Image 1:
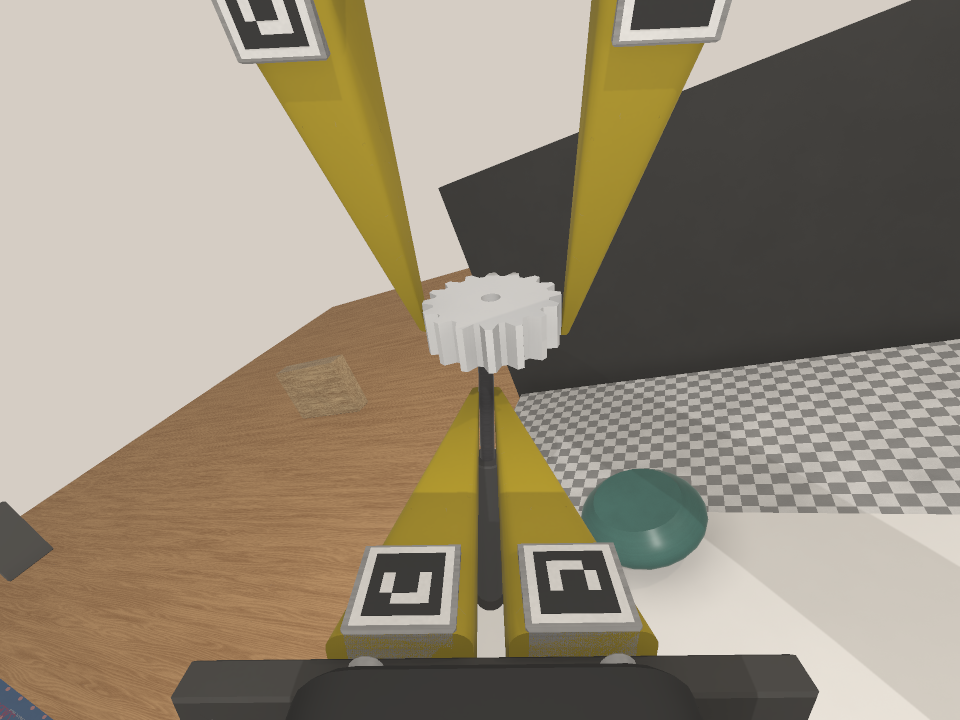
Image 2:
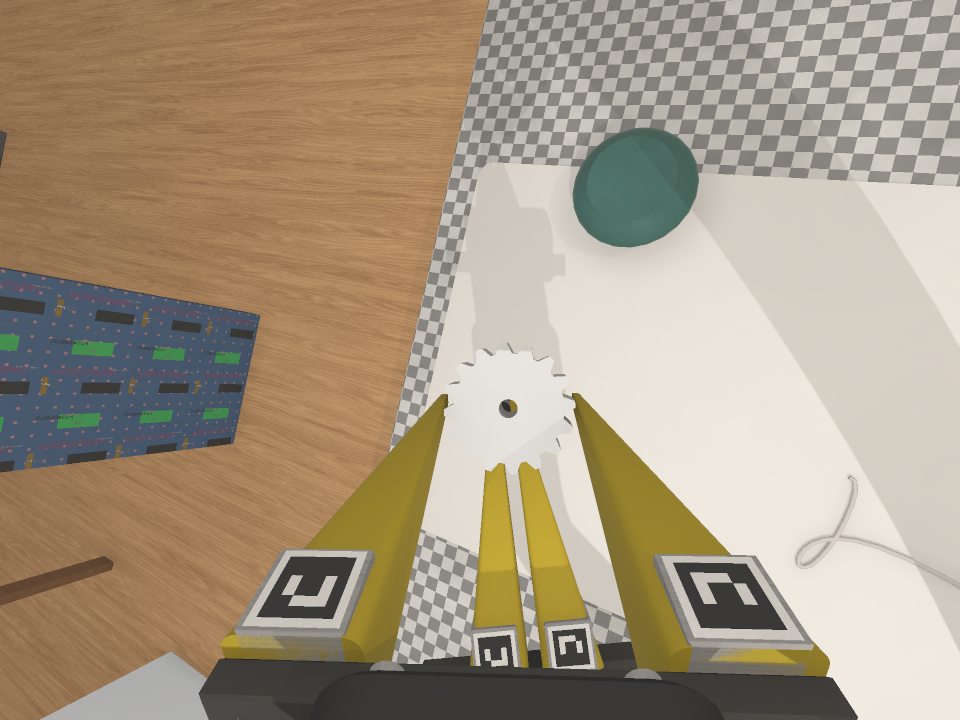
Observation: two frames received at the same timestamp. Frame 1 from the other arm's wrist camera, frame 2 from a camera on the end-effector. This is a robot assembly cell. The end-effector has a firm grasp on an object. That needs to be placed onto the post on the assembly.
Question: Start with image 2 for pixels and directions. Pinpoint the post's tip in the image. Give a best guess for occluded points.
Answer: [503, 408]

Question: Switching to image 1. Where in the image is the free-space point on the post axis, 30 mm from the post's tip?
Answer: [483, 256]

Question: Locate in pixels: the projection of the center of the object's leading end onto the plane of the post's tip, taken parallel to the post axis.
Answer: [494, 344]

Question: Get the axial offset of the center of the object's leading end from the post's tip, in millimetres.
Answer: 2.6

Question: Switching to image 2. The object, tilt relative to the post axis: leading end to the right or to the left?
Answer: right

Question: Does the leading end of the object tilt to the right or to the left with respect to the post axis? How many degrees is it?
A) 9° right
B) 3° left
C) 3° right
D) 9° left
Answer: C

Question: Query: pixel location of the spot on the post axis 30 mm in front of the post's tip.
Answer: [501, 412]

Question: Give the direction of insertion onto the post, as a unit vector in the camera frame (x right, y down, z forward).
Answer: [0.06, 0.07, 1.00]

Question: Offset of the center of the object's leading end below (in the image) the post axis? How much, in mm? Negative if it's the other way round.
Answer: -2.0

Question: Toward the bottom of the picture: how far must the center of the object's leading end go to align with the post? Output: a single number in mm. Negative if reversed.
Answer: +2.0

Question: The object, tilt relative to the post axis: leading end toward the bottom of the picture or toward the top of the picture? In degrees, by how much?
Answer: 5° up

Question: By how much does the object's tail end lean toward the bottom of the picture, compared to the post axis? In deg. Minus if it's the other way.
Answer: +5

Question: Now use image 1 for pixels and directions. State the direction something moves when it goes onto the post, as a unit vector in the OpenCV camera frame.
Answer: [0.02, 0.90, 0.44]

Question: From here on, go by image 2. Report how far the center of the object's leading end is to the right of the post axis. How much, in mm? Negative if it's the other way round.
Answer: +2.7

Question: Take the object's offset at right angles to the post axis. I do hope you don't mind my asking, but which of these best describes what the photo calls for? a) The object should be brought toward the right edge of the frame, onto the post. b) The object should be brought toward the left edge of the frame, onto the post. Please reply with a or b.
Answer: b

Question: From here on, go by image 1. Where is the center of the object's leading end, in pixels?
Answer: [494, 337]

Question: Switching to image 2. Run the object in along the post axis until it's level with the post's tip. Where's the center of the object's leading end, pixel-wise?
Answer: [510, 403]

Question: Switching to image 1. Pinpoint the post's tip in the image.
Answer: [485, 346]

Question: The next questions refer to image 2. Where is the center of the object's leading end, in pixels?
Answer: [510, 403]

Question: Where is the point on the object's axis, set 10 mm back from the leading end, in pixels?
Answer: [508, 407]

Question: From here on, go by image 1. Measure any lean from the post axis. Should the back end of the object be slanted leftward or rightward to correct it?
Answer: It should be slanted rightward.

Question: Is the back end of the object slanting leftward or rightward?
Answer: It slants leftward.

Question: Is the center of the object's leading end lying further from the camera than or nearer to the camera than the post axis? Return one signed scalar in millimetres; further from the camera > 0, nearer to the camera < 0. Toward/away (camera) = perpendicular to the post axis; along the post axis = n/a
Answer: +1.7
